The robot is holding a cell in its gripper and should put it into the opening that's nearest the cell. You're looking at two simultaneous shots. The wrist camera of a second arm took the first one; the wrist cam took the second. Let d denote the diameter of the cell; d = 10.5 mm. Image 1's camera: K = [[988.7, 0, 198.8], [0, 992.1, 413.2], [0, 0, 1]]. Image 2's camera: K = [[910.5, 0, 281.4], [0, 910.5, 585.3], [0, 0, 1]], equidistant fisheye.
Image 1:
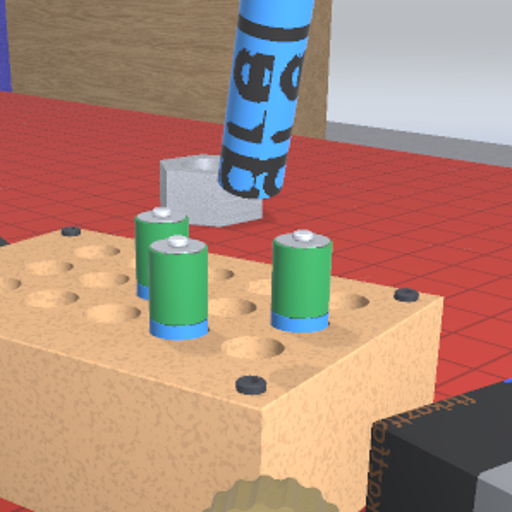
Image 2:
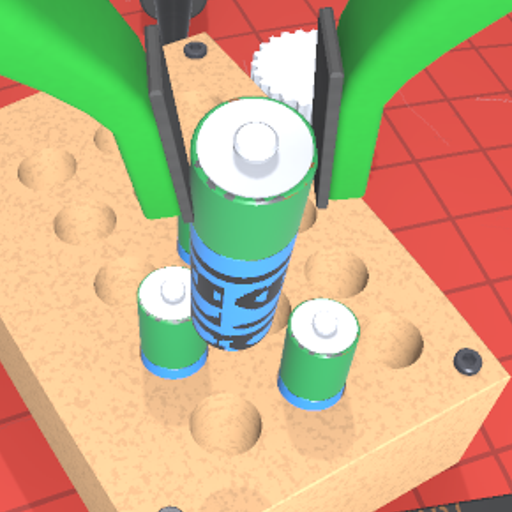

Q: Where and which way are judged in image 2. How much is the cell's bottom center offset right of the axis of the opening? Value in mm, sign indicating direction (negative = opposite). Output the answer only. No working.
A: -0.4
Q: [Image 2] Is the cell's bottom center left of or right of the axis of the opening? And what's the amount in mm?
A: 0.4 mm left
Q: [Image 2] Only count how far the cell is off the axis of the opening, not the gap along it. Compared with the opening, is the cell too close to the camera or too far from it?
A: Too far
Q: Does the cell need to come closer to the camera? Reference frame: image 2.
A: Yes.
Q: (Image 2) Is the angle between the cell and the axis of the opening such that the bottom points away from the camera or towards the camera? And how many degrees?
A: 17° away
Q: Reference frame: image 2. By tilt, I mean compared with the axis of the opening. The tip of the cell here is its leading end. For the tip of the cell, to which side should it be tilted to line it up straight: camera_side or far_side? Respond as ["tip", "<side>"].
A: ["tip", "camera_side"]
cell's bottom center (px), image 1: (249, 185)
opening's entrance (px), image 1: (252, 347)
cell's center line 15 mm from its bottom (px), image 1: (263, 94)
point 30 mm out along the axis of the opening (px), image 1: (256, 168)
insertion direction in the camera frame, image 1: [0.00, 0.91, 0.41]
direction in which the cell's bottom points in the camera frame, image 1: [-0.10, 0.77, 0.64]
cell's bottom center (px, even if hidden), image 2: (232, 312)
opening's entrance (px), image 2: (225, 424)
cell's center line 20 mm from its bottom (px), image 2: (240, 254)
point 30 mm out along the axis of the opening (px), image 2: (235, 311)
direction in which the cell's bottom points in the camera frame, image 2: [-0.09, 0.02, 1.00]
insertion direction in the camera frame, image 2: [-0.09, 0.30, 0.95]
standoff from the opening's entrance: 27.1 mm
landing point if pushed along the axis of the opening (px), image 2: (224, 413)
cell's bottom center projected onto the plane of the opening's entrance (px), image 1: (246, 344)
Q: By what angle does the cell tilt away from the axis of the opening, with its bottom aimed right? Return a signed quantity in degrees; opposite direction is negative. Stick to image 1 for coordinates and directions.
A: -7
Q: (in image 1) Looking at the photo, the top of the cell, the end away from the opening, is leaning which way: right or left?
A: right
